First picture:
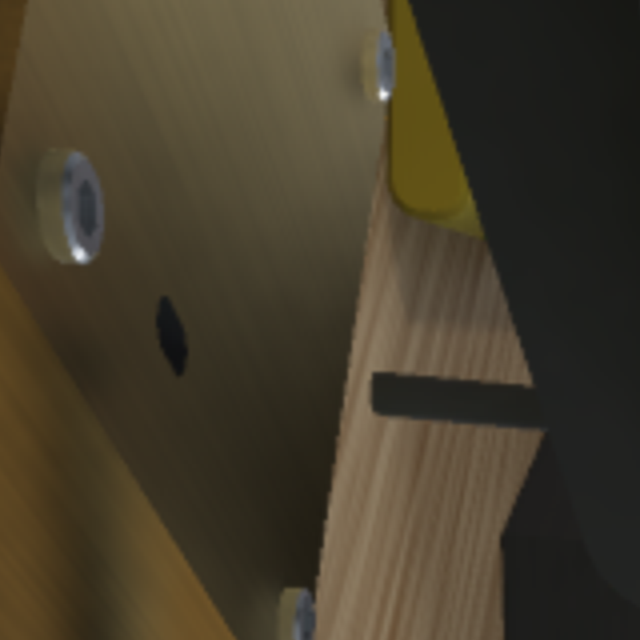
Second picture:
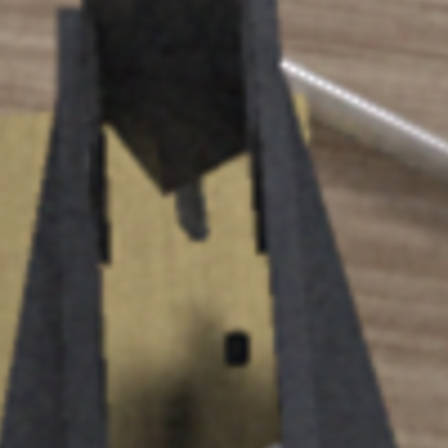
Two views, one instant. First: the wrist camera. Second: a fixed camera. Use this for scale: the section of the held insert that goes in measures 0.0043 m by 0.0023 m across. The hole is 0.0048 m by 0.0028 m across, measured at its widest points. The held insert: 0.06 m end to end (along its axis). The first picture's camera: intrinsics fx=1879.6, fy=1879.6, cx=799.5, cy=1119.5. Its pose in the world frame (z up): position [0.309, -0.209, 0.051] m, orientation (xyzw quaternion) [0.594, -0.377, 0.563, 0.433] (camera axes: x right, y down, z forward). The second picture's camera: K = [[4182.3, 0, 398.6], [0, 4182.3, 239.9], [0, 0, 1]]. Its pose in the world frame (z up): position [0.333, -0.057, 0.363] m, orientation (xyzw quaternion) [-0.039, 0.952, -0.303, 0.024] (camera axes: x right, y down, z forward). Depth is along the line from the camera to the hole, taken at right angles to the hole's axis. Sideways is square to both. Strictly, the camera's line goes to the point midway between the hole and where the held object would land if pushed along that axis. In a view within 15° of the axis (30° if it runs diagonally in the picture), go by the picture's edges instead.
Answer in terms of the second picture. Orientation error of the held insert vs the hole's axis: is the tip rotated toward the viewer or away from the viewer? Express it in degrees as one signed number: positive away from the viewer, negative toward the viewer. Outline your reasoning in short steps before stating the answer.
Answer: If it were straight, the held insert would be seen about 36° from end-on
It's seen about 38° from end-on
Its tail end leans 38 - 36 = 2° away from the viewer, so its tip points toward the viewer
So: -2

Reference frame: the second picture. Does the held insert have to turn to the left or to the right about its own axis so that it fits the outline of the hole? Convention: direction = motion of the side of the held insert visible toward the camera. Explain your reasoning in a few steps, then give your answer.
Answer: Across its tip, its midline runs from (183, 233) to (203, 222)
Matched to the hole, that would run from (182, 228) to (204, 226)
So it's rolled about 28° to the right
So: left

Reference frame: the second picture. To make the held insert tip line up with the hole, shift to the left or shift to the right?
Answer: right

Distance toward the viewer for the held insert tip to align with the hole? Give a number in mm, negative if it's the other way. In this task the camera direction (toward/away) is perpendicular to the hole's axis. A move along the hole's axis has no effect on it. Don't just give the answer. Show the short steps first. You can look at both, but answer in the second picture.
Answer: The second picture: tip at (193, 227), hole at (237, 348)
The first picture: tip at (377, 393), hole at (172, 336)
Let g be the gap along the axis, d the offset away from the second picture's camera, and s the offset to the right in the second picture
s ≈ -3.1 mm
In the second picture it looks 12.3 mm out along the axis: 0.56 g + 0.83 d + 0.01 s = 12.3
In the first picture it looks 10.8 mm out along the axis: 0.95 g + 0.28 d - 0.16 s = 10.8
Solving: g = 8.1 mm, d = 9.4 mm
So: 9.4

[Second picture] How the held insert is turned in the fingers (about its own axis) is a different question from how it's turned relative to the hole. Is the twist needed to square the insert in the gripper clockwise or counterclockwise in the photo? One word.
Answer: clockwise

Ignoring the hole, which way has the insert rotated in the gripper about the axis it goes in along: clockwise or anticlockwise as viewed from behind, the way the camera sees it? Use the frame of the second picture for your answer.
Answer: anticlockwise

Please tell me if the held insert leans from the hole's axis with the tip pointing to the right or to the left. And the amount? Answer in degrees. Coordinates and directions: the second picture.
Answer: 1° right
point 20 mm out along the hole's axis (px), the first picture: (565, 373)
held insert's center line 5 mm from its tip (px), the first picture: (466, 402)
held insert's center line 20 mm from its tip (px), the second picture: (175, 100)
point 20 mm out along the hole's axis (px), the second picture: (226, 231)
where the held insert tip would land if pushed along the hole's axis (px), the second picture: (198, 274)
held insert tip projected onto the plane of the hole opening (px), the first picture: (231, 380)
